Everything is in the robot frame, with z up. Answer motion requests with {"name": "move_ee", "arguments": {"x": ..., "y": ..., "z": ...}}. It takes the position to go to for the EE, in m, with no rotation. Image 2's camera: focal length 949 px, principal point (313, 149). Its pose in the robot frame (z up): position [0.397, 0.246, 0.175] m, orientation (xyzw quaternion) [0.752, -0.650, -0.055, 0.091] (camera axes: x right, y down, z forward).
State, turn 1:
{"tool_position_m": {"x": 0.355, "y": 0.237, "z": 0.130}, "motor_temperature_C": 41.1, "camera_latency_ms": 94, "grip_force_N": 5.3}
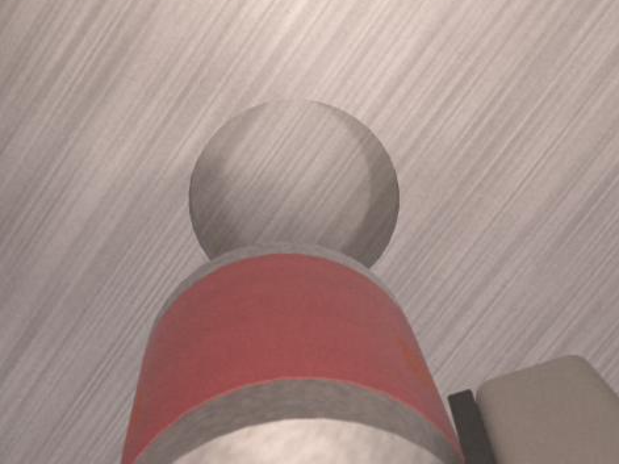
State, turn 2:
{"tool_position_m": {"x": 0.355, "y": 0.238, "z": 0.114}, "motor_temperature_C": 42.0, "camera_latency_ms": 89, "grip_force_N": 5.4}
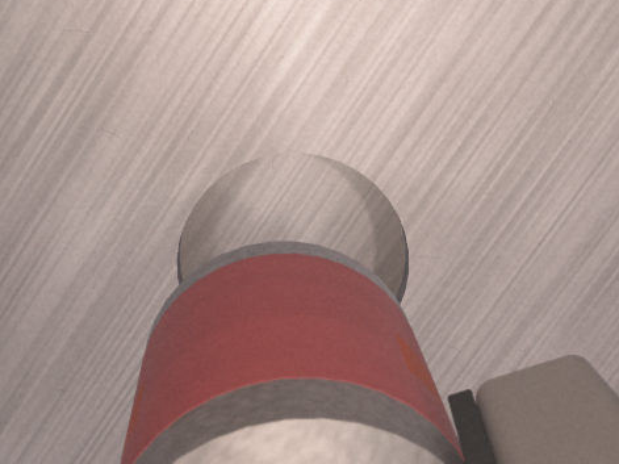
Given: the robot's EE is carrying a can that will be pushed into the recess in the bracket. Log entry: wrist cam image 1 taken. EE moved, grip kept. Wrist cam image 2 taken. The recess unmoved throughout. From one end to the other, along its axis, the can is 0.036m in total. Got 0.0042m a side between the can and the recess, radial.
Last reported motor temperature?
42.0 C

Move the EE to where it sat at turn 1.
{"name": "move_ee", "arguments": {"x": 0.355, "y": 0.237, "z": 0.130}}
